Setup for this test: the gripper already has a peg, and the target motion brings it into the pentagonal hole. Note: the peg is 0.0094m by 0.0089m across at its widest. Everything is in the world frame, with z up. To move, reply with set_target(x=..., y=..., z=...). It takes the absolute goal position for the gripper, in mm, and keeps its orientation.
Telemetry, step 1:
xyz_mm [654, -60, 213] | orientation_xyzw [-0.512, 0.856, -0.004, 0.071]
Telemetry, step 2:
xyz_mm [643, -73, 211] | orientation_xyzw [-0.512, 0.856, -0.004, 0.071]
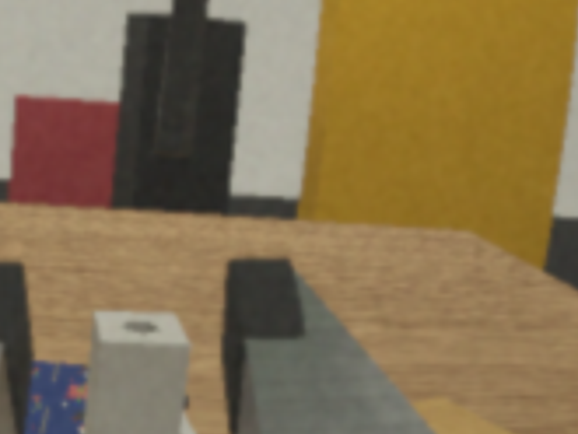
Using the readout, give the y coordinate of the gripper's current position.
-73
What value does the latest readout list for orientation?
[-0.512, 0.856, -0.004, 0.071]
